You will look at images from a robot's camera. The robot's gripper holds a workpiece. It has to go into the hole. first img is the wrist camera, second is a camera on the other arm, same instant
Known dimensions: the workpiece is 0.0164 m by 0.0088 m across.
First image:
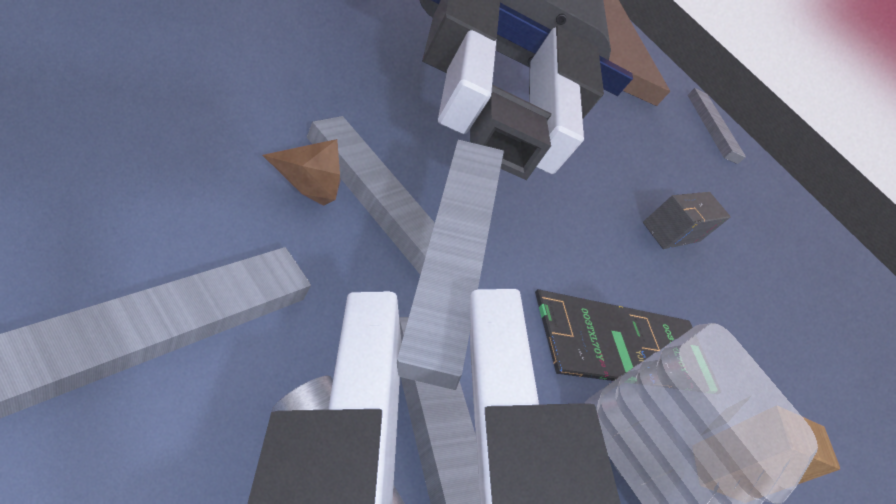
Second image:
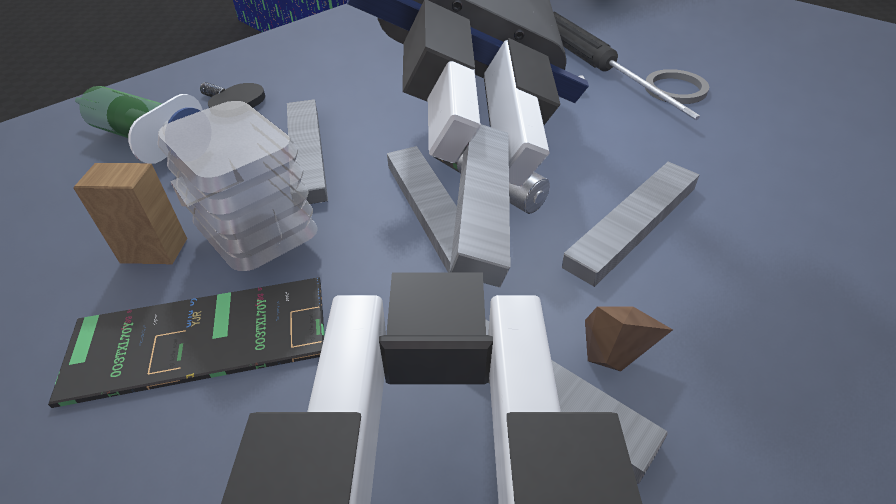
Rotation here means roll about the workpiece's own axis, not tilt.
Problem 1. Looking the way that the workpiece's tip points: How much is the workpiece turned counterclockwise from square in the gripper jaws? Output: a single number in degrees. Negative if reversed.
-9
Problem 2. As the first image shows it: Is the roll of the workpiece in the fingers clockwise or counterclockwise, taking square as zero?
clockwise
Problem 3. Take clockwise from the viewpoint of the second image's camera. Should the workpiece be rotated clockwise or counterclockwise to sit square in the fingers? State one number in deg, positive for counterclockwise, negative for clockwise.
-9
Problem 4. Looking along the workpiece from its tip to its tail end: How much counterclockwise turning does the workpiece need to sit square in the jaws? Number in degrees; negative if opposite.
-9
